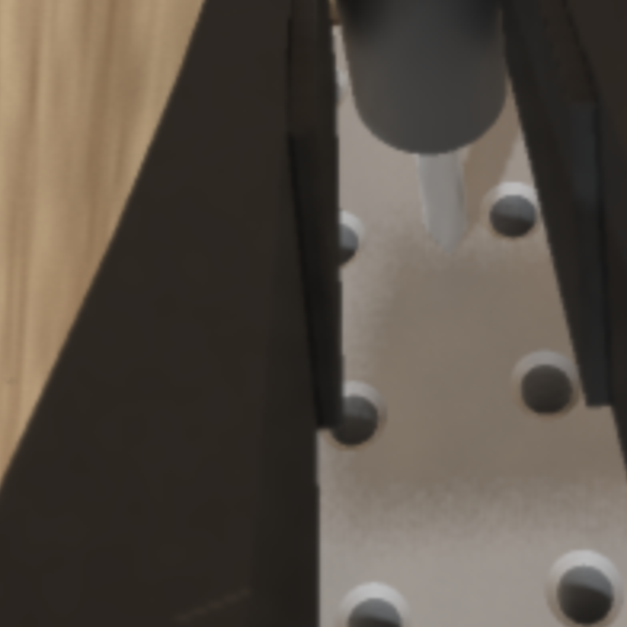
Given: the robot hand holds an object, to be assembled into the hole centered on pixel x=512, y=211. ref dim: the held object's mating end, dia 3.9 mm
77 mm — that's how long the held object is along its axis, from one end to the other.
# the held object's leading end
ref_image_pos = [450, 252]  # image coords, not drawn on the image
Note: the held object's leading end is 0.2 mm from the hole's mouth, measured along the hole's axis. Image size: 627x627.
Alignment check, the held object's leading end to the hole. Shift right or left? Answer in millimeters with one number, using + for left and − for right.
-6.2
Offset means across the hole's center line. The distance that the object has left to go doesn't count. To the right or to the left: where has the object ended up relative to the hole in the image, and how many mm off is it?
To the left, 6.2 mm
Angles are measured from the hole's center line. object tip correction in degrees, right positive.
1.8
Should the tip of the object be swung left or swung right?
It should be swung right.
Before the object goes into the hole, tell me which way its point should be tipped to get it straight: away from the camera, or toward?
Toward
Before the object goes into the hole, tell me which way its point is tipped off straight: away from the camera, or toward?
Away
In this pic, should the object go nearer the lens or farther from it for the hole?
Farther
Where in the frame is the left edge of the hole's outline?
[488, 214]
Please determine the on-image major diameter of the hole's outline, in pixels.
48
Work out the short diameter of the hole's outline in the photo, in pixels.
43
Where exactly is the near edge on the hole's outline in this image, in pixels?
[516, 232]
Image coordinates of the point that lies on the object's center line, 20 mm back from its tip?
[436, 138]
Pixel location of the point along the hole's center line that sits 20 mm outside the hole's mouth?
[495, 87]
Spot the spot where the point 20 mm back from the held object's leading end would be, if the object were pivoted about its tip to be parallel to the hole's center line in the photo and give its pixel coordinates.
[427, 130]
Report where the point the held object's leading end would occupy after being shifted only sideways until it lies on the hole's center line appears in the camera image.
[512, 210]
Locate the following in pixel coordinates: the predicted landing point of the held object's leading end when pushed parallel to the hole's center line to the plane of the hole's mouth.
[450, 253]
